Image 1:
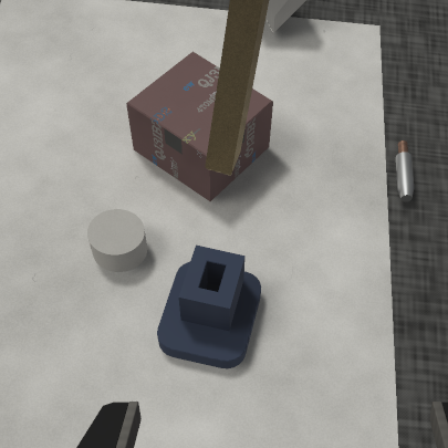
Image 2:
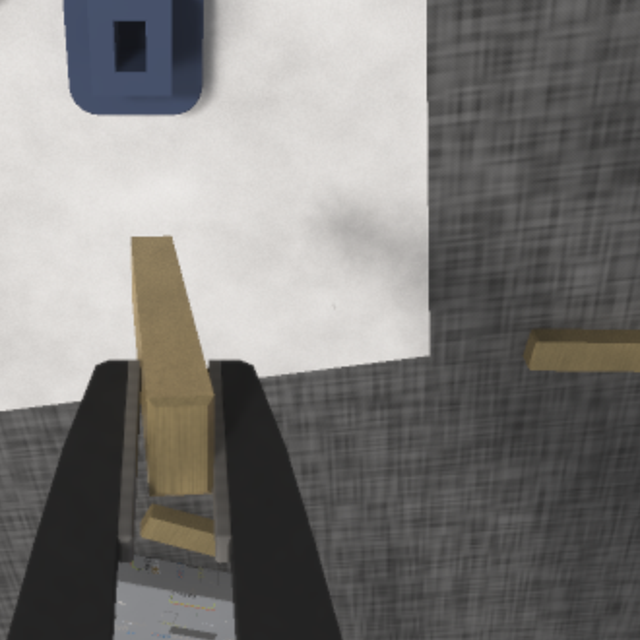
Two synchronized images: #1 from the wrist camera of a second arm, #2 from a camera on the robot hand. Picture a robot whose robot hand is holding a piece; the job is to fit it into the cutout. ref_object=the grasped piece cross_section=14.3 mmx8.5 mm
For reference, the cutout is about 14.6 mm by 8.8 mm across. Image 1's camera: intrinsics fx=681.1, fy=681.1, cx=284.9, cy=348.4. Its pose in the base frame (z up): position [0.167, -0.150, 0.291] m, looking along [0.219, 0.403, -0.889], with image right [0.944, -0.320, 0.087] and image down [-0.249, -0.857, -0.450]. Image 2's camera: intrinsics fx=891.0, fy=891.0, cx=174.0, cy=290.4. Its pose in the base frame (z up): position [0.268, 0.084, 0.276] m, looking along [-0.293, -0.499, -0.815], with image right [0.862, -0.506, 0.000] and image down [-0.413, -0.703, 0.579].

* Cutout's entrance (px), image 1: (212, 276)
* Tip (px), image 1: (222, 162)
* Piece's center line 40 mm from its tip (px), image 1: (243, 40)
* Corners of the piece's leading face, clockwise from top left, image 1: (217, 149), (236, 155), (228, 175), (208, 169)
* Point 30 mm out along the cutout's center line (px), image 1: (212, 236)
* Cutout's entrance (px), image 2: (130, 47)
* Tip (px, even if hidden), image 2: (151, 268)
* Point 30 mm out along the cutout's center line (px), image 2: (125, 89)
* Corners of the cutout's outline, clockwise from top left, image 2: (114, 21), (145, 21), (146, 71), (115, 71)
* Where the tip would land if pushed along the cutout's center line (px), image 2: (158, 93)
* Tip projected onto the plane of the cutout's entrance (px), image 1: (221, 305)

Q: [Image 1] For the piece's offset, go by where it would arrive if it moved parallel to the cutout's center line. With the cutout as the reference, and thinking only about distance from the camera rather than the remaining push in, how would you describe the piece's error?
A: Closer to the camera than the target

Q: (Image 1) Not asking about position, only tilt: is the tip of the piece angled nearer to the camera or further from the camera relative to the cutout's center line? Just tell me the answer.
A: Nearer

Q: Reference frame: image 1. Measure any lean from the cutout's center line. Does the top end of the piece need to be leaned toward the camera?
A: Yes

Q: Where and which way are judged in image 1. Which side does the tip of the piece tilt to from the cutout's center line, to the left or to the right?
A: Left

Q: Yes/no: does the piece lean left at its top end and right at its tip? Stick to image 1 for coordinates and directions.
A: no

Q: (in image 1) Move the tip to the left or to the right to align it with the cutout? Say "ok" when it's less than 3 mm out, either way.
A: Left

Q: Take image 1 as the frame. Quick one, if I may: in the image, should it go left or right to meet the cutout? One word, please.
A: left

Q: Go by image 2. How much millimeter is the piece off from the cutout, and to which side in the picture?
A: 9 mm to the right

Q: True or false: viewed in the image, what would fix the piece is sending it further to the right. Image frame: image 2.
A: False
